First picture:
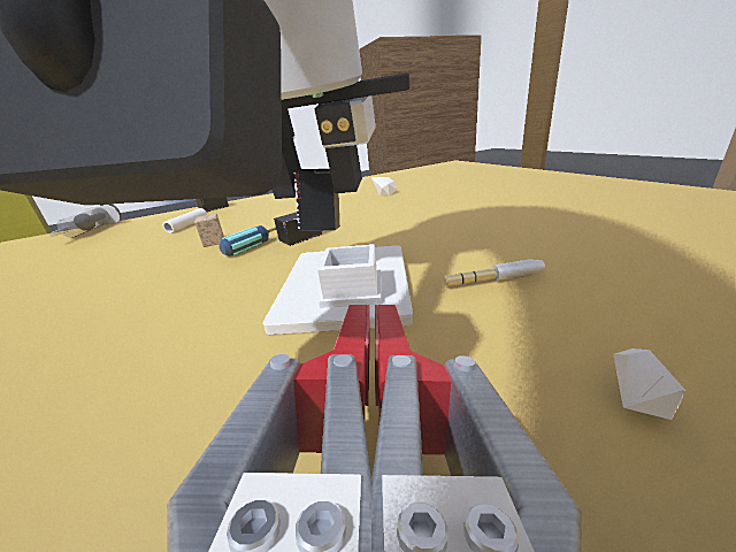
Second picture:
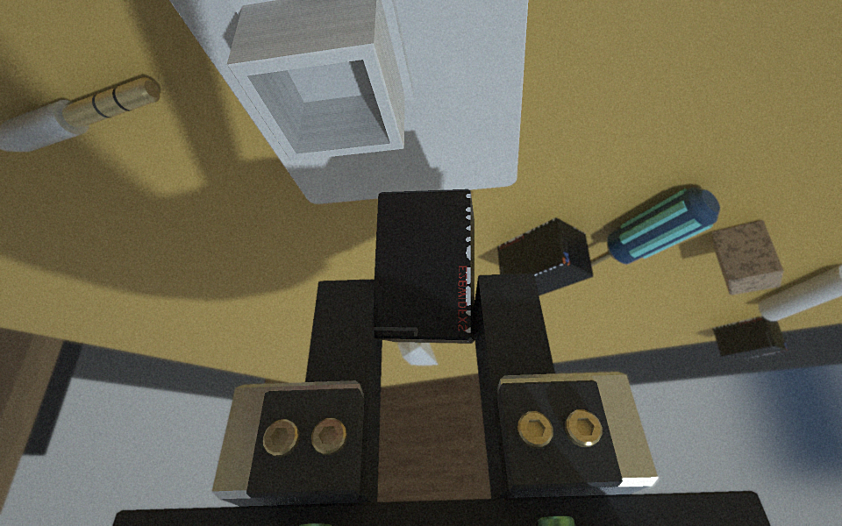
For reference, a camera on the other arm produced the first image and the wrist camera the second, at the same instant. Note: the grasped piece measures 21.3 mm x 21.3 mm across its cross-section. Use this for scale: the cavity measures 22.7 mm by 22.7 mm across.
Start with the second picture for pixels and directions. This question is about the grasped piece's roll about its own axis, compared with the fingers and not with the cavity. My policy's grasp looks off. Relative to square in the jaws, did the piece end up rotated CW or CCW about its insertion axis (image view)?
CCW

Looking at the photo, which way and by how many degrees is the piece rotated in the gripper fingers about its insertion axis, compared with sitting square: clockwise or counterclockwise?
counterclockwise, 8°

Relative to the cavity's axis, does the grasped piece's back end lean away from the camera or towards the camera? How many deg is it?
away, 14°

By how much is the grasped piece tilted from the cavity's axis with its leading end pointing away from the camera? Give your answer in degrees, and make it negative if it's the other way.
-14

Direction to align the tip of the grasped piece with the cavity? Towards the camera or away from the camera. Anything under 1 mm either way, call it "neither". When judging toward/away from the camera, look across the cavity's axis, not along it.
towards

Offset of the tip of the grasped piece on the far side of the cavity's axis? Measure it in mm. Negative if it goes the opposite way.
+21.9
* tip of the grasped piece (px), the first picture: [320, 229]
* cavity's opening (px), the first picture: [347, 255]
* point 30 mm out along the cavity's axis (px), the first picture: [340, 199]
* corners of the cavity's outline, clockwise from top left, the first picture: [329, 249], [369, 246], [368, 263], [323, 266]
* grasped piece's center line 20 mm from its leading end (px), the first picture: [318, 195]
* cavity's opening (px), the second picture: [325, 112]
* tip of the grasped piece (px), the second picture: [430, 205]
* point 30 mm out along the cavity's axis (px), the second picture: [309, 238]
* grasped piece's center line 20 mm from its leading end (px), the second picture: [428, 283]
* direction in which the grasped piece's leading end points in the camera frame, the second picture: [0.03, -0.98, 0.21]
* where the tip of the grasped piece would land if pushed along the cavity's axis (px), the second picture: [429, 182]
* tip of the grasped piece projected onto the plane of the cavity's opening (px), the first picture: [322, 240]
